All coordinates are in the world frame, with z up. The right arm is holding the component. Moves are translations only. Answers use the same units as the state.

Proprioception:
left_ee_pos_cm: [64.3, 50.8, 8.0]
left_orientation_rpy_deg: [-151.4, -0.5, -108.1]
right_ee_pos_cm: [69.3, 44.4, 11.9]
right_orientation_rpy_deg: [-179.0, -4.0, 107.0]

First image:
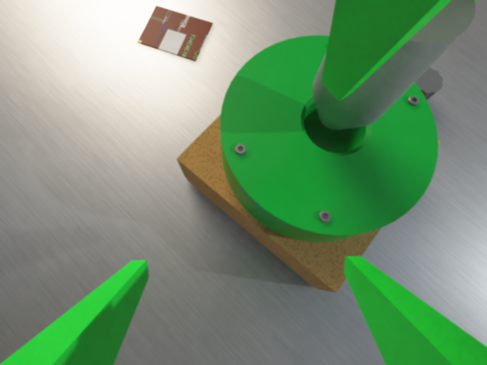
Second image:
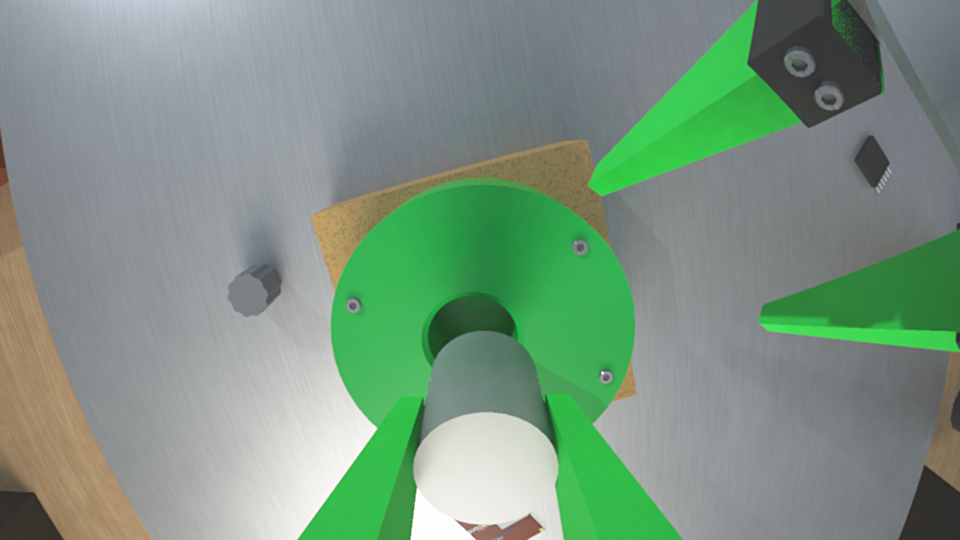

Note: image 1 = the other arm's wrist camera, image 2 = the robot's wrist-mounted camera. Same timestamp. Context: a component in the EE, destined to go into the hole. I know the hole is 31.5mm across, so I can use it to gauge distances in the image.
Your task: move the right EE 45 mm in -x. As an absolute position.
[64.8, 44.4, 11.9]
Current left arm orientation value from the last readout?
[-151.4, -0.5, -108.1]
